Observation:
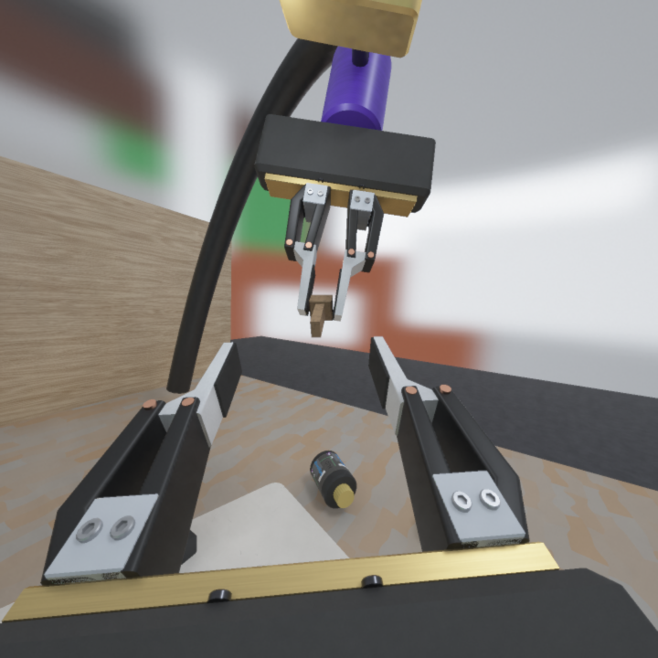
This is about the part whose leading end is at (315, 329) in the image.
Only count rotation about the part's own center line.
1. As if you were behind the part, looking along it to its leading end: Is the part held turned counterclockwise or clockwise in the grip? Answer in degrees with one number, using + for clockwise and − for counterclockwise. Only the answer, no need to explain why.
10
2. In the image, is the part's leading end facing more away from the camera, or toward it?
toward
